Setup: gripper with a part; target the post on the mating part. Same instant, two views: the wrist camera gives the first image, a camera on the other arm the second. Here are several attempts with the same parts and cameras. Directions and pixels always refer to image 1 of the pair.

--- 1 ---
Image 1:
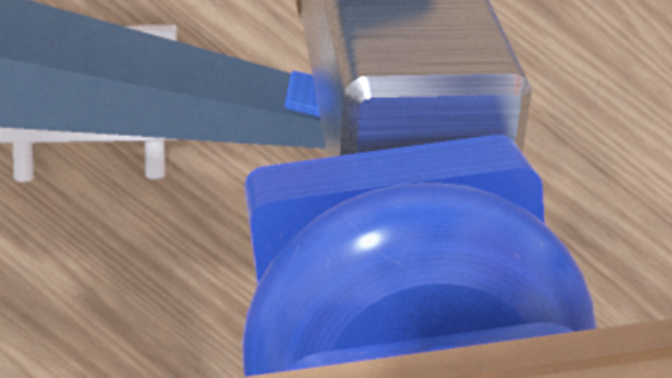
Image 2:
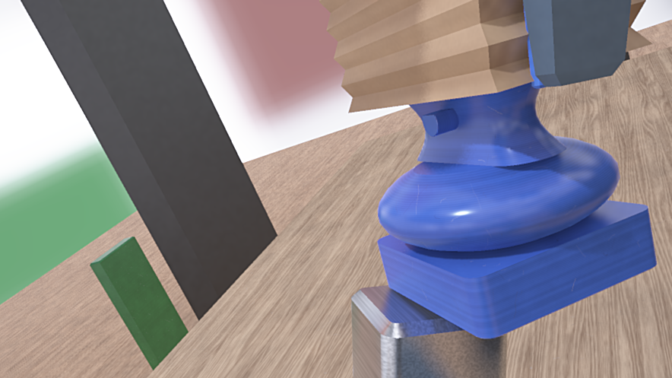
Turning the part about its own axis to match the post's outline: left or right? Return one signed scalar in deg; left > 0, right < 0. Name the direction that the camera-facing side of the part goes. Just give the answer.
-6
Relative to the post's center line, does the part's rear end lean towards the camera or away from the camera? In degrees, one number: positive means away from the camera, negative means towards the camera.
-13
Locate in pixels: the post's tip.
[434, 160]

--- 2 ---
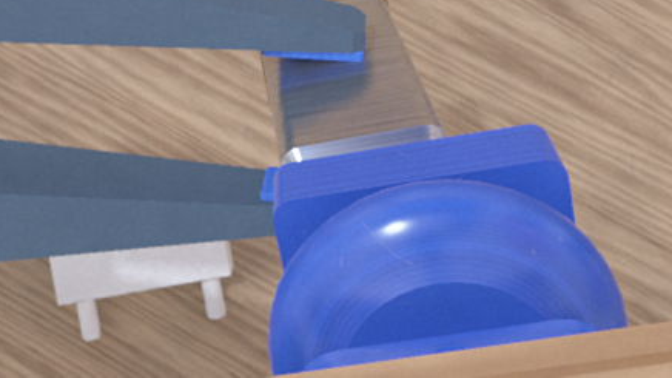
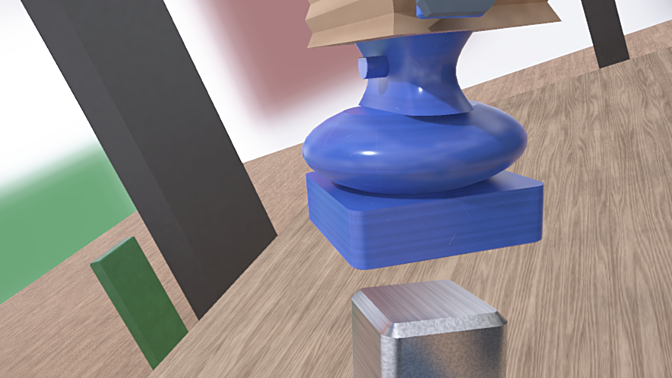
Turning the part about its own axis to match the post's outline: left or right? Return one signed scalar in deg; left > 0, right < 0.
-1
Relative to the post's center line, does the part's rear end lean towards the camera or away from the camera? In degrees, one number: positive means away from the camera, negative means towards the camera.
-4
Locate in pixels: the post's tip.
[375, 216]
